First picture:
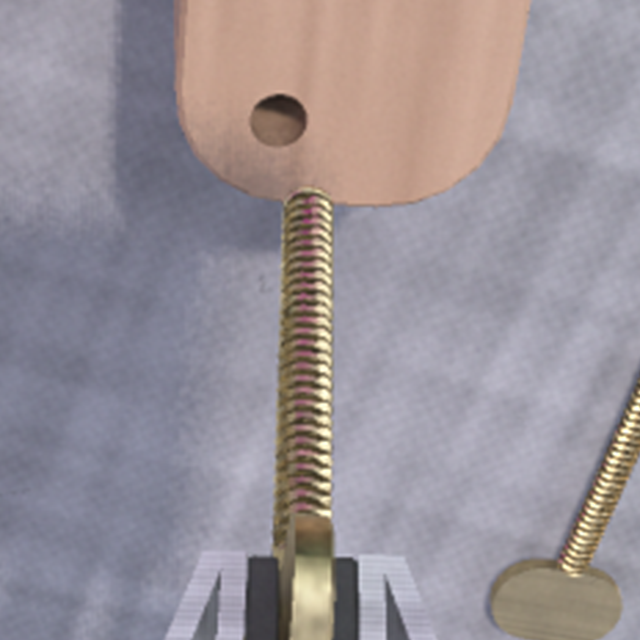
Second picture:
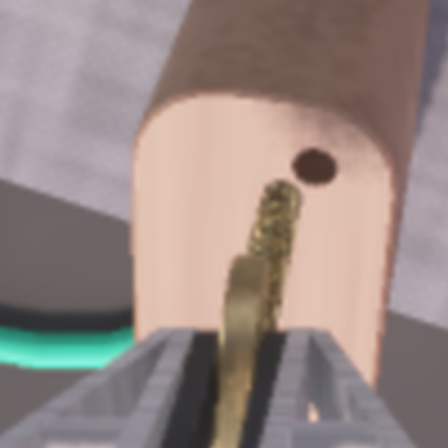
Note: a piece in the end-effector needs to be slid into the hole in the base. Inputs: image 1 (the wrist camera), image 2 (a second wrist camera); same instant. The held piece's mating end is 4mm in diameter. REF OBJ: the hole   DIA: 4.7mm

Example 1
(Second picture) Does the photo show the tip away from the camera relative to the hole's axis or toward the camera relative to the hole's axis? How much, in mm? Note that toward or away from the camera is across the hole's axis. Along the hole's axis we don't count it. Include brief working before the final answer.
The second picture: tip at [282, 198], hole at [314, 167]
The first picture: tip at [308, 203], hole at [278, 120]
Let g be the gap along the axis, d the offset away from the second picture's camera, and s the offset to the right in the second picture
s ≈ -2.3 mm
In the second picture it looks 3.5 mm out along the axis: 0.57 g + 0.82 d + 0.01 s = 3.5
In the first picture it looks 6.5 mm out along the axis: 0.41 g - 0.85 d - 0.34 s = 6.5
Solving: g = 9.4 mm, d = -2.2 mm
=> 2.2 mm toward

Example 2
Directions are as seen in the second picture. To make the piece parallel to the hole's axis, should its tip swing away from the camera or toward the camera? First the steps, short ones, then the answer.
If it were straight, the piece would be seen about 36° from end-on
It's seen about 19° from end-on
Its rear end leans 36 - 19 = 17° toward the camera, so its tip points away from the camera
=> Toward
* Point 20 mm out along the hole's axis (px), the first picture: [295, 235]
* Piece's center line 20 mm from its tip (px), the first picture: [304, 401]
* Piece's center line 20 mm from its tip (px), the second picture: [263, 275]
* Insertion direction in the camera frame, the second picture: [0.09, -0.63, 0.77]
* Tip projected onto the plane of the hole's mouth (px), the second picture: [296, 143]
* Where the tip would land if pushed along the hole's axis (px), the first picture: [299, 151]

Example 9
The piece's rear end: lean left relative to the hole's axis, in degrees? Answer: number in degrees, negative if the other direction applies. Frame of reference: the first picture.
+7

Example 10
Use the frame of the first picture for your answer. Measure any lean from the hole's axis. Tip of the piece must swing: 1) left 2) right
1
